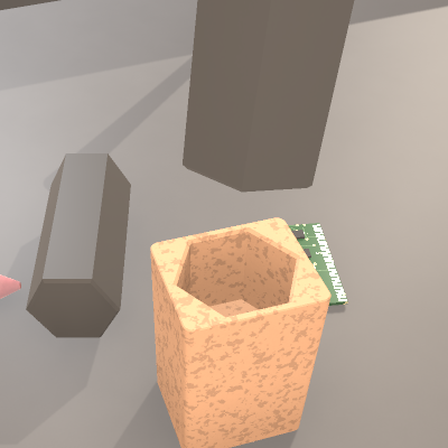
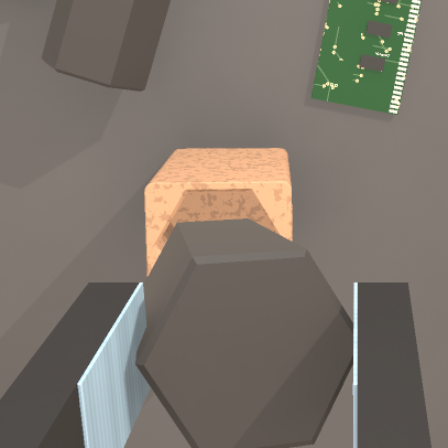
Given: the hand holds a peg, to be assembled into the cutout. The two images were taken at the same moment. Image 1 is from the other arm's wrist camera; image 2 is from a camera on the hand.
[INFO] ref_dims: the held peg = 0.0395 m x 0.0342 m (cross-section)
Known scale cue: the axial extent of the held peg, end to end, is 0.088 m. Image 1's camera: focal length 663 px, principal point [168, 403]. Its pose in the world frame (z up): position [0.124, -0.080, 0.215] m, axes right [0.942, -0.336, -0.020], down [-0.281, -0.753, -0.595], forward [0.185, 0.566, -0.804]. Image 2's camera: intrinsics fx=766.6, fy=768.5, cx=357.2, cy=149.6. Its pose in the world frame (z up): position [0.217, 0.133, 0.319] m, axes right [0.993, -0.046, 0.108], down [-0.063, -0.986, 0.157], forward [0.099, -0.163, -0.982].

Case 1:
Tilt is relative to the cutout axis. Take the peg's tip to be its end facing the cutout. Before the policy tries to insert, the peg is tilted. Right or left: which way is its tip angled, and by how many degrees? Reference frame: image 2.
Left, 6 degrees
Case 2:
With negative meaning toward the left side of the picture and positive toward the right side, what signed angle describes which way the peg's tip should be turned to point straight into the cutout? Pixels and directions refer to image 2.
+6°
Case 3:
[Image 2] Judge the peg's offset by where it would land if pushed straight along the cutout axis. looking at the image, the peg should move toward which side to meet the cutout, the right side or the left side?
the left side
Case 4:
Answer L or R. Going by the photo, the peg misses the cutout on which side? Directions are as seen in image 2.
R
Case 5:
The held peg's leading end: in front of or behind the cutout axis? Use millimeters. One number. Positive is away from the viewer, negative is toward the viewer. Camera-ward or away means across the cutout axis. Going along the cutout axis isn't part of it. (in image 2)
-0.3
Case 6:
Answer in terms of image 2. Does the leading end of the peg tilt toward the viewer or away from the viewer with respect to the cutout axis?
Away
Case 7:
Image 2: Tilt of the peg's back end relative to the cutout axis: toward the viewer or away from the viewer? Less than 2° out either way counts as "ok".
Toward
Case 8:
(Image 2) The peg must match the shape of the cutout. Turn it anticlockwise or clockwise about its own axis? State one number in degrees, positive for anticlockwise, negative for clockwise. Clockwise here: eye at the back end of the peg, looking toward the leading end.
-1
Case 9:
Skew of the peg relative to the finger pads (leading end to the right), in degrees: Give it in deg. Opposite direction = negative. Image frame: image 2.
-15
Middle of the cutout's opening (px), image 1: [237, 269]
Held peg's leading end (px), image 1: [250, 165]
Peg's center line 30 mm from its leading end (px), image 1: [270, 43]
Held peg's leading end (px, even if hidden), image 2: [214, 281]
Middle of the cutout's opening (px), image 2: [219, 244]
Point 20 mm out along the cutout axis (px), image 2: [215, 262]
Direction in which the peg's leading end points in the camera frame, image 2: [-0.26, 0.02, 0.97]
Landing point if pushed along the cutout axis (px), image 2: [223, 244]
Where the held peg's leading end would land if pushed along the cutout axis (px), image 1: [241, 269]
